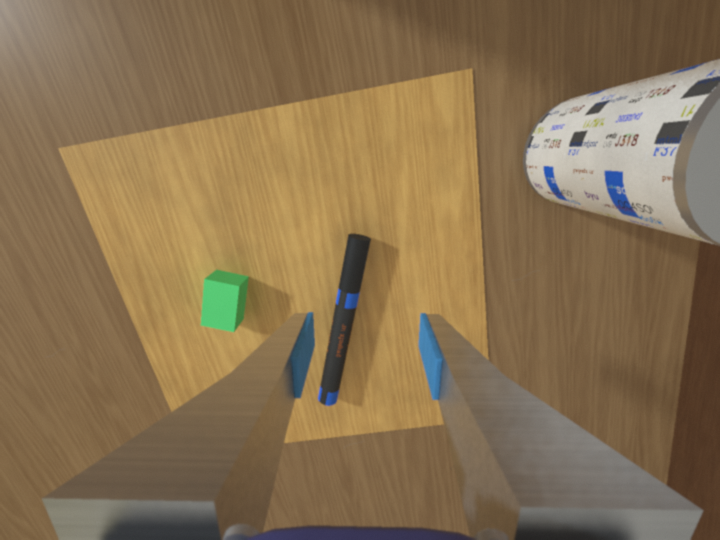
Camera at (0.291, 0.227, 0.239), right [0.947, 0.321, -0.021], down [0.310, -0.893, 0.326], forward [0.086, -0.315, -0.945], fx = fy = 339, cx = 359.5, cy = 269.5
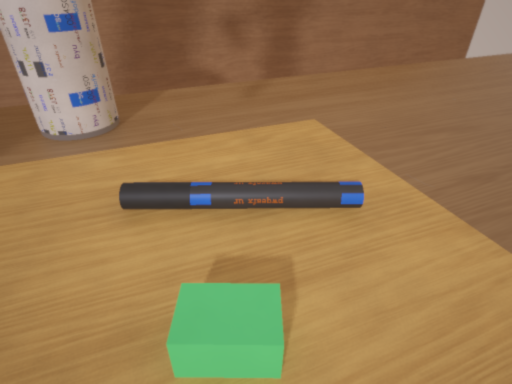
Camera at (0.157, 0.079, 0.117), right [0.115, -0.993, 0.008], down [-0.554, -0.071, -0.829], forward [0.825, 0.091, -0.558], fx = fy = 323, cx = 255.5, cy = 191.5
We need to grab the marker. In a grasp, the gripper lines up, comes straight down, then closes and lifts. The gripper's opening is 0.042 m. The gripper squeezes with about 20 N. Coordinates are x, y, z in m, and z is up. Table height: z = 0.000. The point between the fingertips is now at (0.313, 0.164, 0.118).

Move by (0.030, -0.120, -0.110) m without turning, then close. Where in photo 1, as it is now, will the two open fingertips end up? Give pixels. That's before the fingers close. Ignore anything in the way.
(327, 396) and (378, 396)

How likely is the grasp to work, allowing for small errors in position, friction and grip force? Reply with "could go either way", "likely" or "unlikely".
unlikely
